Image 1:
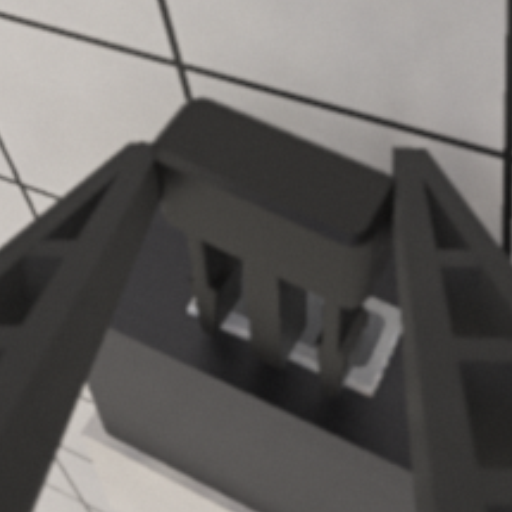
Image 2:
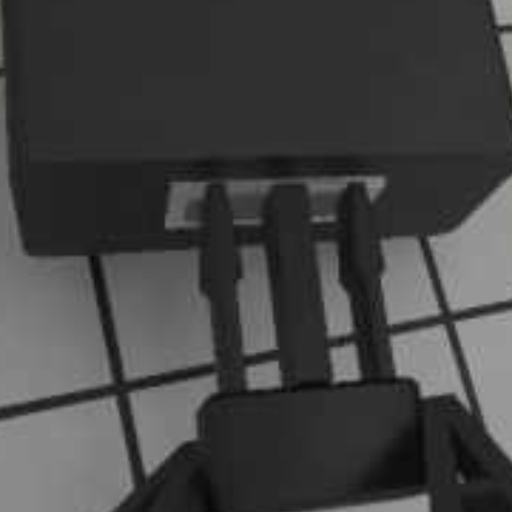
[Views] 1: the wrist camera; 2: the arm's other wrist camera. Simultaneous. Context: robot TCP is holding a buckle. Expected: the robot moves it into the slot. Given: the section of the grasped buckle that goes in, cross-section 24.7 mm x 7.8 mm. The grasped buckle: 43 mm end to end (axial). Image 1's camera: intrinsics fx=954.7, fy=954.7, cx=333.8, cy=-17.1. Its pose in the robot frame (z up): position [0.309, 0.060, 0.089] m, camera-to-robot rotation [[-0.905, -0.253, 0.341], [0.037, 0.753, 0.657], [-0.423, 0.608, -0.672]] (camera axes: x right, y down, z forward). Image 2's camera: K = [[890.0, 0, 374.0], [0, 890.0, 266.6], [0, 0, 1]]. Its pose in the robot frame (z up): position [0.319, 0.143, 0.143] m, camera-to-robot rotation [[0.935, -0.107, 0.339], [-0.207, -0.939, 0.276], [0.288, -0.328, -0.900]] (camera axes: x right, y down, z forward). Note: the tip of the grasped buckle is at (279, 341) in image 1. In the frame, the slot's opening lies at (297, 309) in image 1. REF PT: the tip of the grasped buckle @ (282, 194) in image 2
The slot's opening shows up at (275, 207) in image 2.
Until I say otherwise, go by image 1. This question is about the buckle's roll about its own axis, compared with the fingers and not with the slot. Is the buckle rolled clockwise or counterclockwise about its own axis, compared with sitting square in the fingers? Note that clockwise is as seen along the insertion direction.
Clockwise
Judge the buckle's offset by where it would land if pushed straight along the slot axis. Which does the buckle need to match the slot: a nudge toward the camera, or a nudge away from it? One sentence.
It needs a nudge away from the camera.
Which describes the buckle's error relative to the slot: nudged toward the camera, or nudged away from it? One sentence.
It's nudged toward the camera.
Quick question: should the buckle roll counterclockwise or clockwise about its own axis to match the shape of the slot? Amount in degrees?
Counterclockwise, 2 degrees
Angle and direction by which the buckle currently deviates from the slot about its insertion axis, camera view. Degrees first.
2° clockwise
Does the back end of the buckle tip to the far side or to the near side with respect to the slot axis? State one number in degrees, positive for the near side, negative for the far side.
1
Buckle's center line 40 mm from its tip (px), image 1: (272, 176)
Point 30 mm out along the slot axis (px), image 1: (292, 189)
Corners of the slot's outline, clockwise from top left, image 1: (236, 252), (389, 317), (364, 371), (206, 300)
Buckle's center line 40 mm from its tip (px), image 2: (320, 485)
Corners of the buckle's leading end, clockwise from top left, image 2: (207, 182), (366, 182), (349, 204), (198, 206)
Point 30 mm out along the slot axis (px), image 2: (304, 412)
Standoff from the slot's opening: 0.3 mm
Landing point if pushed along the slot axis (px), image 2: (282, 191)
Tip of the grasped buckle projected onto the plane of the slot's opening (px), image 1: (280, 342)
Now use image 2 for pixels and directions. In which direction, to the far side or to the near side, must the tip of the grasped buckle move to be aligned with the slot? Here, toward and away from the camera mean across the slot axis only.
Far side
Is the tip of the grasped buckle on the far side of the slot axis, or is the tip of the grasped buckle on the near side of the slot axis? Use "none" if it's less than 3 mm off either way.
Near side
